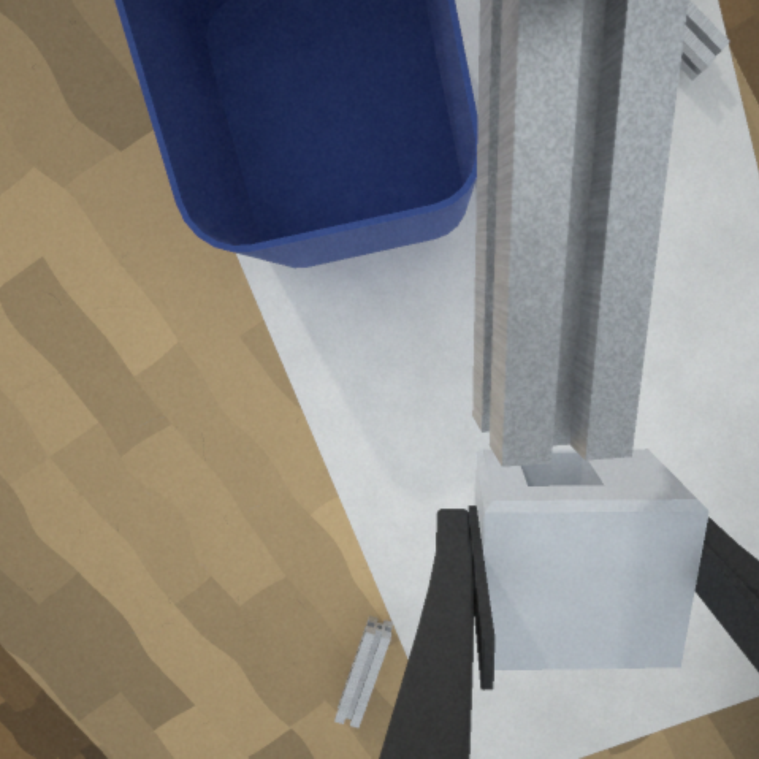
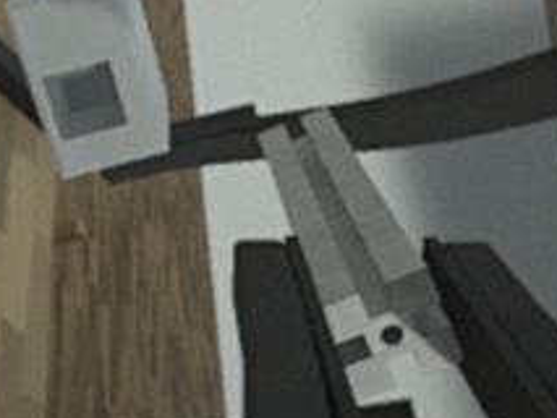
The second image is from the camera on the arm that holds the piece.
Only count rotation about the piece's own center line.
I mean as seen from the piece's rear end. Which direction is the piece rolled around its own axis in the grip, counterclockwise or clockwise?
counterclockwise
